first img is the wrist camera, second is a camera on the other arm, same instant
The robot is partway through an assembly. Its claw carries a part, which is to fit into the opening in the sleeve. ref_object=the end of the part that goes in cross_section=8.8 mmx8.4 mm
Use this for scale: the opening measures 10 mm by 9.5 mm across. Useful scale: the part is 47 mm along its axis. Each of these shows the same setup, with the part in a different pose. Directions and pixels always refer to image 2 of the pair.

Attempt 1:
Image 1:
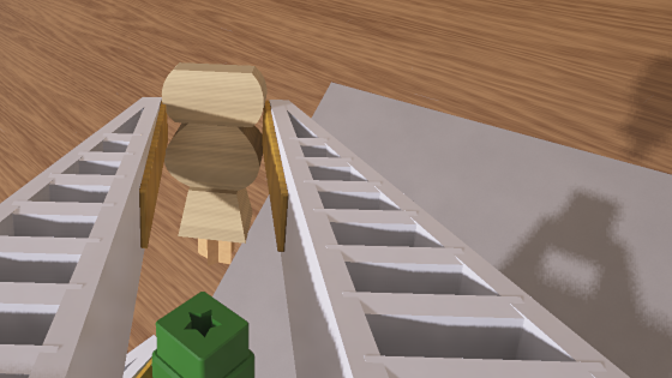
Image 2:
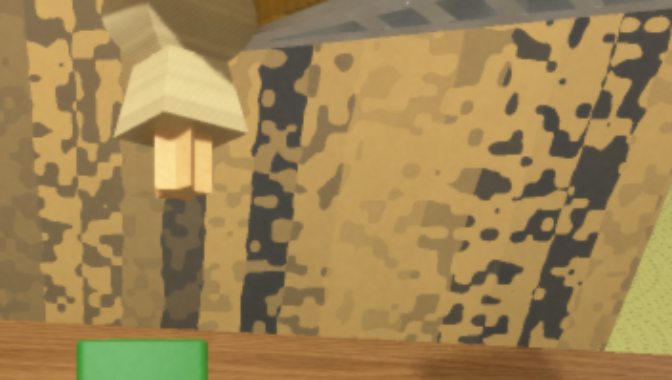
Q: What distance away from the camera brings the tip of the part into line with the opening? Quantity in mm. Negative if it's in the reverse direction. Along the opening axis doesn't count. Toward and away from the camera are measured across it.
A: -0.3

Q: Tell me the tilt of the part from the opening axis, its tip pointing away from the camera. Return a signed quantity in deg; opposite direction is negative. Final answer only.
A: 0

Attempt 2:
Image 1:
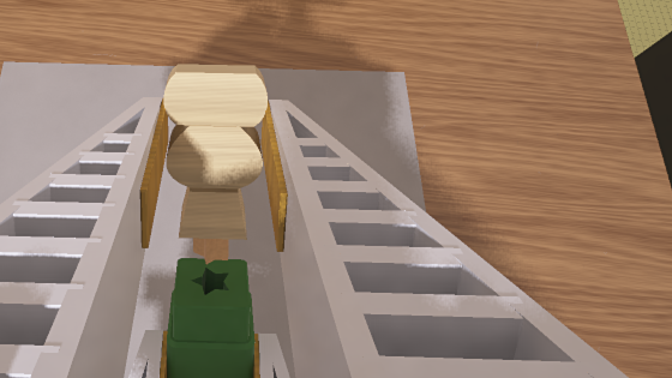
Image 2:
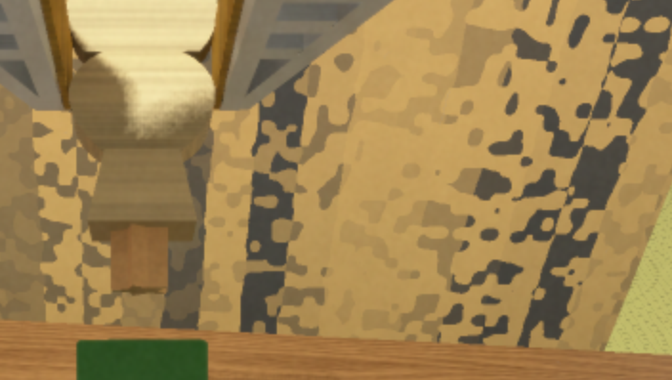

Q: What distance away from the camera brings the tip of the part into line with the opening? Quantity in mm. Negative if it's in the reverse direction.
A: 0.0

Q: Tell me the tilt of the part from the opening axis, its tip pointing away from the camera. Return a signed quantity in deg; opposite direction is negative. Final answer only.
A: 0

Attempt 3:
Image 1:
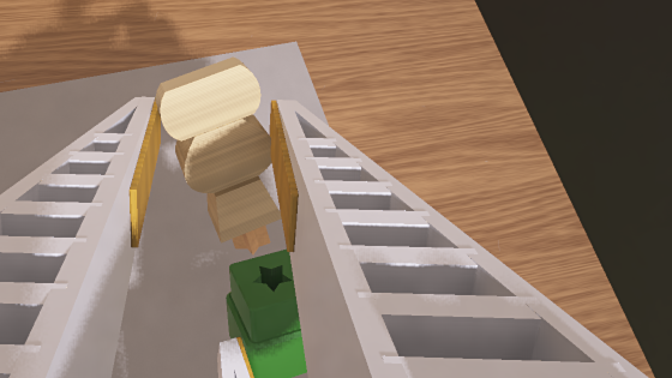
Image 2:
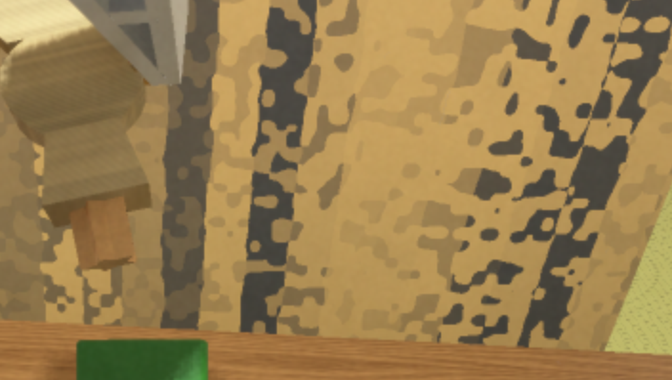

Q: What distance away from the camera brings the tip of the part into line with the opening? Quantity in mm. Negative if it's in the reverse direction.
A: 0.0

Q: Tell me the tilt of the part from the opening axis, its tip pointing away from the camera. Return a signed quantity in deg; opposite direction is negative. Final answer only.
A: 0

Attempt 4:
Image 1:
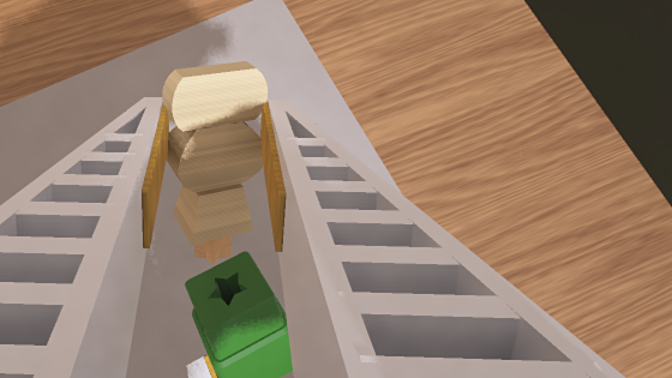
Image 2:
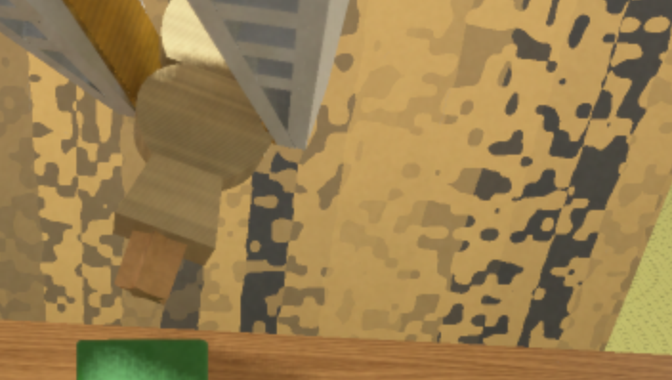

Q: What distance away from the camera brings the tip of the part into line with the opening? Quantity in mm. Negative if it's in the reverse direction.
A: -3.9

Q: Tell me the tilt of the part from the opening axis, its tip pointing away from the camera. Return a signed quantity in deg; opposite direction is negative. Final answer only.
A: -1

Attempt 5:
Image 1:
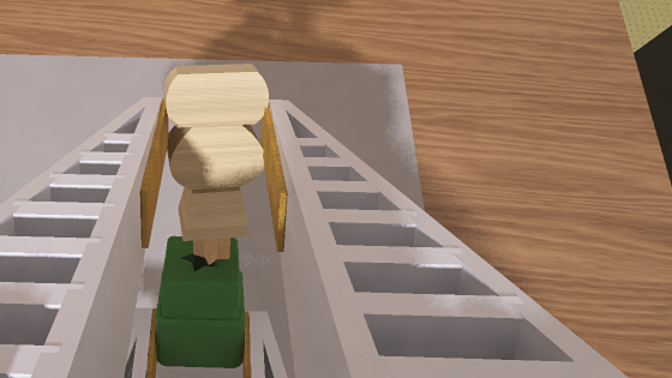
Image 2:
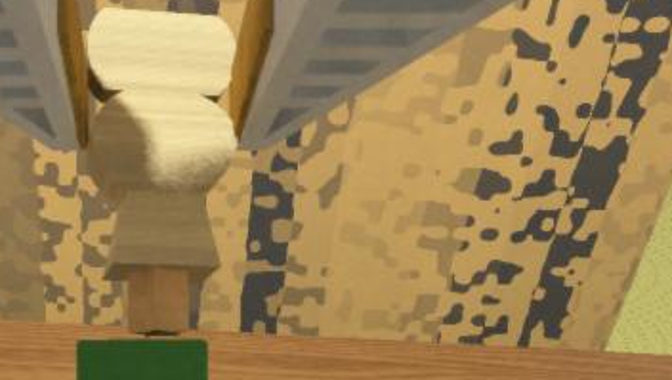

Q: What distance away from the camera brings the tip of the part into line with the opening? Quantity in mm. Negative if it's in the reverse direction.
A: 0.4

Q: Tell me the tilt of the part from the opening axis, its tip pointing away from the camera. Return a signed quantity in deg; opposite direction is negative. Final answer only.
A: 0

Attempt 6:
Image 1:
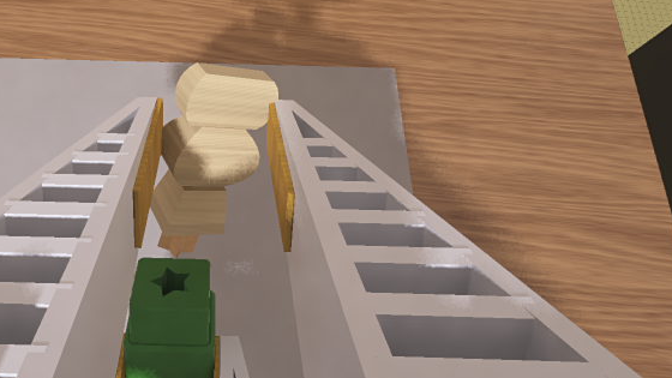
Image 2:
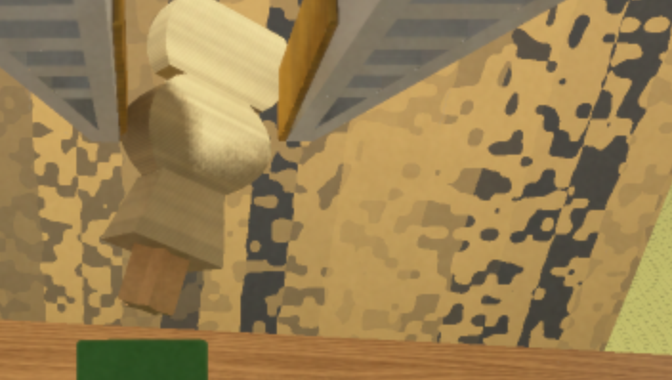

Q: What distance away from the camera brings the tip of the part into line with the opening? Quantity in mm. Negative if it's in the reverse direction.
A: -4.9

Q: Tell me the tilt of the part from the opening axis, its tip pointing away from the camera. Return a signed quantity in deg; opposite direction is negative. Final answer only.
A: 1
